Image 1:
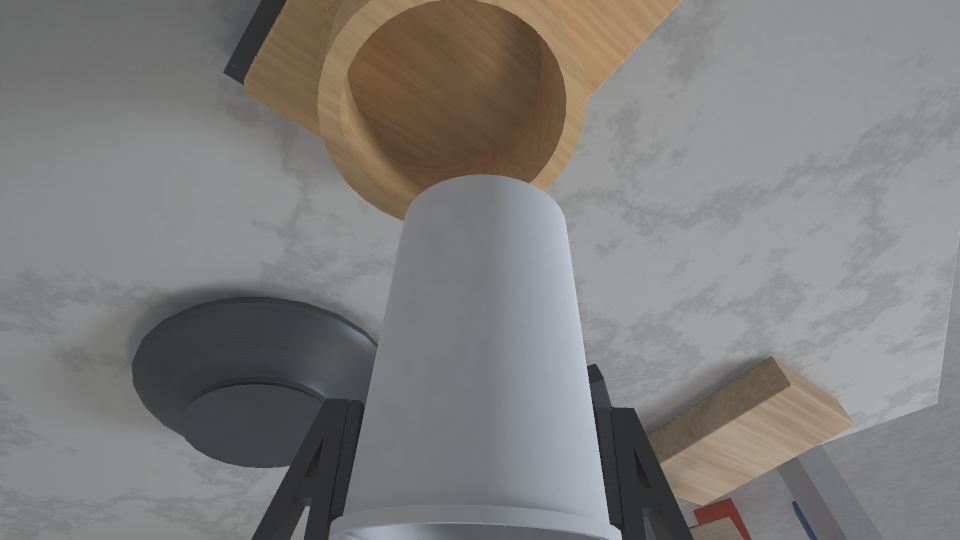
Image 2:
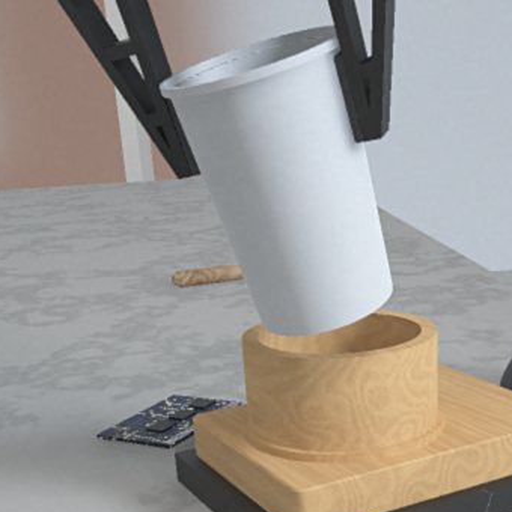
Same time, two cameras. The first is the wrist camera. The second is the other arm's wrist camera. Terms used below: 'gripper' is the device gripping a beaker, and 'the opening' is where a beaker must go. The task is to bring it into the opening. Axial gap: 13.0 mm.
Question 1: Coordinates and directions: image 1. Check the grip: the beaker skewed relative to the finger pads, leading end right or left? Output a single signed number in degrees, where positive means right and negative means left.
0
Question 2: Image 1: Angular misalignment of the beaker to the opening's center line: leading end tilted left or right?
right
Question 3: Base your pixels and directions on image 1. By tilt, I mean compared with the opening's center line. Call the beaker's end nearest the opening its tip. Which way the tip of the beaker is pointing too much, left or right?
It points too much to the right.
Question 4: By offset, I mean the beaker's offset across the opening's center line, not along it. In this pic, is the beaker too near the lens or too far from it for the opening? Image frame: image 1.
Too far
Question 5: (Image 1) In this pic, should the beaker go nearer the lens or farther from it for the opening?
Nearer
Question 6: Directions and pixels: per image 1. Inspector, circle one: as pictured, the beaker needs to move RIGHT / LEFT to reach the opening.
Left
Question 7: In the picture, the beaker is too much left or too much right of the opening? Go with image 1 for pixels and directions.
Too much right
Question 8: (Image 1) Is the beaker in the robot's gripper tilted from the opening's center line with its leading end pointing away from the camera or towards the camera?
towards
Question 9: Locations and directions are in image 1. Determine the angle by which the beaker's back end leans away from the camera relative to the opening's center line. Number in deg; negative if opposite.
12
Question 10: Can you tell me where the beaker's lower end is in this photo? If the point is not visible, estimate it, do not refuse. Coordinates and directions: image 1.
(484, 232)
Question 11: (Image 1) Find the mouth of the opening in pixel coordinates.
(456, 121)
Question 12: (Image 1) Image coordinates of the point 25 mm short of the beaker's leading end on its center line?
(481, 332)
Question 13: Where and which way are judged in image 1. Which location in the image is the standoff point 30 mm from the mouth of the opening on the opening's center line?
(472, 199)
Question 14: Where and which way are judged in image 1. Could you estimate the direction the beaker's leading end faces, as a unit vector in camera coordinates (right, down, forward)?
[0.03, -0.83, 0.56]
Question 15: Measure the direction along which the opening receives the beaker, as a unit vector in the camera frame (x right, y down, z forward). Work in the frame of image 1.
[-0.13, -0.66, 0.74]
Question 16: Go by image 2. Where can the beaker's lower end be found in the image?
(326, 303)
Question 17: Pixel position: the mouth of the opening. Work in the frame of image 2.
(339, 331)
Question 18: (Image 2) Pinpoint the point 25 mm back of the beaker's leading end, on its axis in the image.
(299, 213)
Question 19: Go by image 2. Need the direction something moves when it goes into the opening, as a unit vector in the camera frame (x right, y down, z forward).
[0.05, 0.93, 0.37]
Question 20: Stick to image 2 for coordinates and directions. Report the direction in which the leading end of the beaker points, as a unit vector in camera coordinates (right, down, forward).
[0.27, 0.82, 0.51]
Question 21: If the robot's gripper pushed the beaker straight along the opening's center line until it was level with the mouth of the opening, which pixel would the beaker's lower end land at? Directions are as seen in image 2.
(329, 351)
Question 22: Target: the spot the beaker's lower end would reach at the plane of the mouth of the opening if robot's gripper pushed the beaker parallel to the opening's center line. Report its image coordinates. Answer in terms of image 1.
(477, 199)
